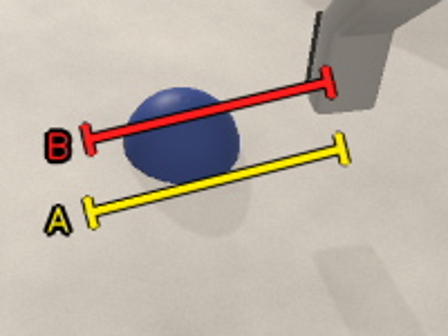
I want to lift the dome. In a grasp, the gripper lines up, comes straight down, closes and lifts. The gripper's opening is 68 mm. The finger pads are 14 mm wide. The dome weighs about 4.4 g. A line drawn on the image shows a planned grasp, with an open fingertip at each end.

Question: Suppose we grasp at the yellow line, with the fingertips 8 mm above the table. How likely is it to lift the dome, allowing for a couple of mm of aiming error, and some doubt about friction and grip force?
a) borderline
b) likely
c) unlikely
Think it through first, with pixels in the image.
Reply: Open fingertips: (90, 212) and (341, 148)
Way in: clear.
Between the pads: nothing. They close 3 mm to the side of it.
Answer: c
